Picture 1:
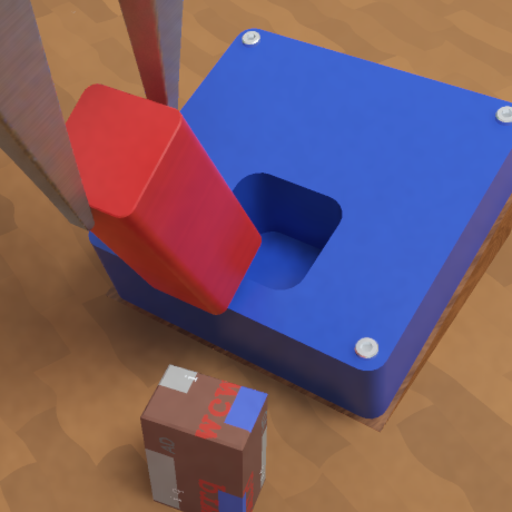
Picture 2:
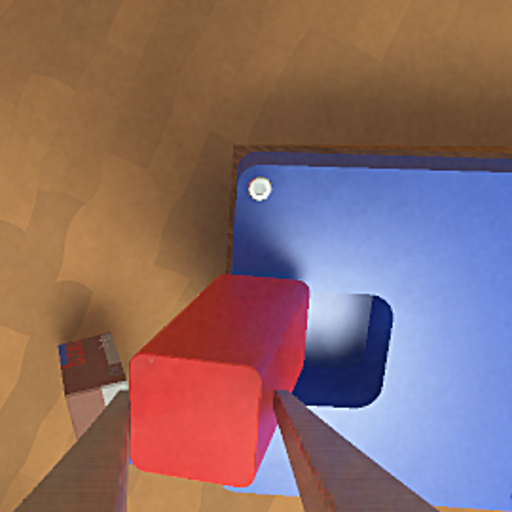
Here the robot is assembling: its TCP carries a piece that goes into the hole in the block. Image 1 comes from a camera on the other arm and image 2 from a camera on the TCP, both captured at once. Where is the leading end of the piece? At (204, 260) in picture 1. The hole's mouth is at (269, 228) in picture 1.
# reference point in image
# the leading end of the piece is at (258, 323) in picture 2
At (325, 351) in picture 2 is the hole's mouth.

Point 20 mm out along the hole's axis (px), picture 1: (260, 183)
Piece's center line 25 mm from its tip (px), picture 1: (172, 223)
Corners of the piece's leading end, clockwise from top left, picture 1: (188, 205), (266, 235), (222, 318), (145, 284)
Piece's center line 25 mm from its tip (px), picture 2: (237, 355)
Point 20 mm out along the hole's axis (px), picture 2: (334, 380)
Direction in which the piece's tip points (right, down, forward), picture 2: [0.32, -0.38, 0.87]
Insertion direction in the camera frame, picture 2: [0.10, -0.41, 0.91]
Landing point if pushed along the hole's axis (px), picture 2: (258, 318)
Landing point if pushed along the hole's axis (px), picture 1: (207, 269)
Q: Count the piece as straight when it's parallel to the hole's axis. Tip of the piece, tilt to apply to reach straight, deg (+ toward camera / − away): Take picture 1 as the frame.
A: 9°
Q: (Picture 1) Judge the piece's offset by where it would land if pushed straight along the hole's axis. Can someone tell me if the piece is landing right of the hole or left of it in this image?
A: It's landing left of it.
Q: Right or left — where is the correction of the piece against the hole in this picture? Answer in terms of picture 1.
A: Right
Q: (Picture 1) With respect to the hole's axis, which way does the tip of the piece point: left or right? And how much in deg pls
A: 10° right
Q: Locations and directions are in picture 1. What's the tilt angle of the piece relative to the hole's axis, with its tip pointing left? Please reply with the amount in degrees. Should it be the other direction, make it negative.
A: -10
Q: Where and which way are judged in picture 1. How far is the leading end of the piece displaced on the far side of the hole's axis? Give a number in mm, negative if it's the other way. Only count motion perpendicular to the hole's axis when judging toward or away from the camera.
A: -7.5
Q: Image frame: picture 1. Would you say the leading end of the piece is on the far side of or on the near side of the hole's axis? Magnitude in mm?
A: 7.5 mm to the near side
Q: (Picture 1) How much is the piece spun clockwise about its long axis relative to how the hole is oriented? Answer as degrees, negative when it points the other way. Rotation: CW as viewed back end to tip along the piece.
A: -1
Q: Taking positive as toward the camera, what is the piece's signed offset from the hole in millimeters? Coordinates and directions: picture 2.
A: +13.3 mm
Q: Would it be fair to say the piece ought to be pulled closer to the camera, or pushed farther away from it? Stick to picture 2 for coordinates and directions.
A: pushed
